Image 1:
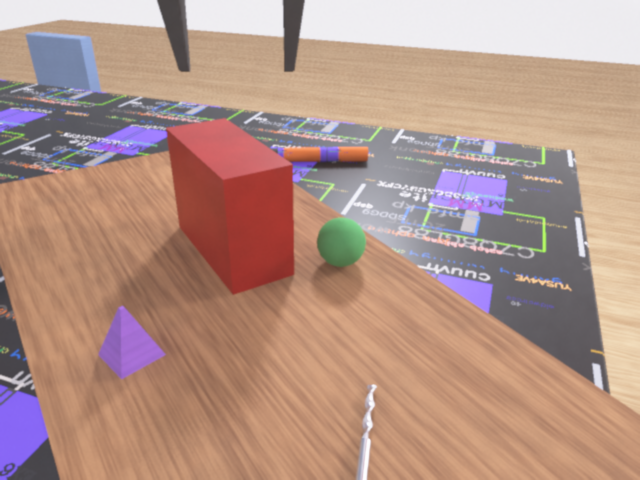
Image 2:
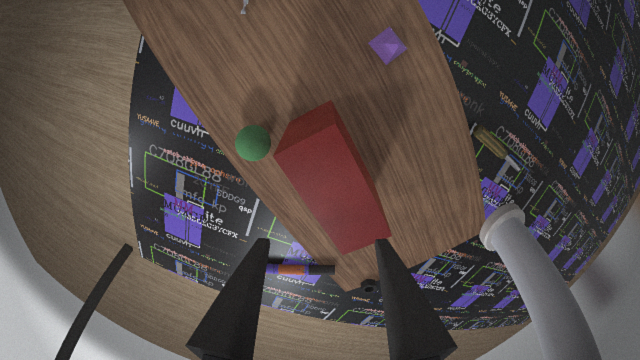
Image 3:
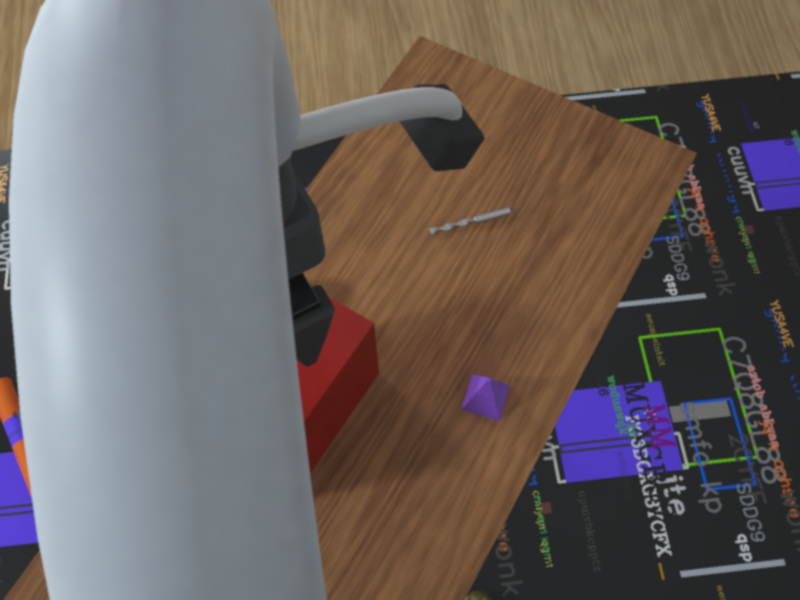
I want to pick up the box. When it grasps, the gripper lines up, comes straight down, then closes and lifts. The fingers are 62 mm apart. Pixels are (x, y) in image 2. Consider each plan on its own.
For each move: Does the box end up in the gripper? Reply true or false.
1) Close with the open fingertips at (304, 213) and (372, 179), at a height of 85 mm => true
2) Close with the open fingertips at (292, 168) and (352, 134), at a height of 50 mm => true
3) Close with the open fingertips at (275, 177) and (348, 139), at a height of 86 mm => true
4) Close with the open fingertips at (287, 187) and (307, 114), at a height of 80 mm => false
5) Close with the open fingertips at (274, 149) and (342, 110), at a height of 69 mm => true
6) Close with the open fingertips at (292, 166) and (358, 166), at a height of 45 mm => false
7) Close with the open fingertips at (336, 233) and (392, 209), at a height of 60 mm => true
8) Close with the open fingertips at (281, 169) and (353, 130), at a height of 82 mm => true
